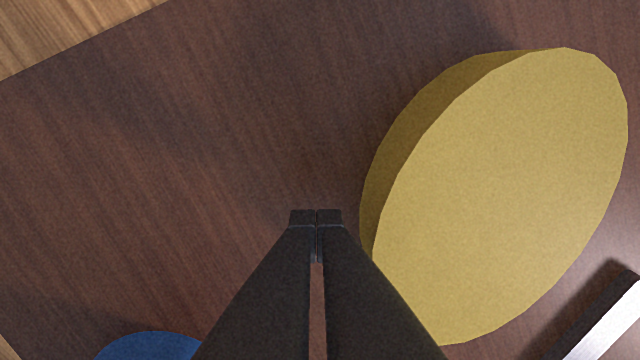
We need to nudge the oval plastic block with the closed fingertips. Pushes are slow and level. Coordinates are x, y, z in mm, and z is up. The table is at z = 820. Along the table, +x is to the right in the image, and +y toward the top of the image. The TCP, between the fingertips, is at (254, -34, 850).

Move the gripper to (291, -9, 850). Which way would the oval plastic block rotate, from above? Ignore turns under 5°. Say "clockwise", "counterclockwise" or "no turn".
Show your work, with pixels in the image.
The push goes from (316, 226) to (411, 166).
In the image, it goes mostly right.
The center of mass is at (469, 195). Projected to the push's height, it's at (478, 203).
The push's line passes above the center of mass.
Pushing right, above the center of mass, turns it clockwise.
Answer: clockwise
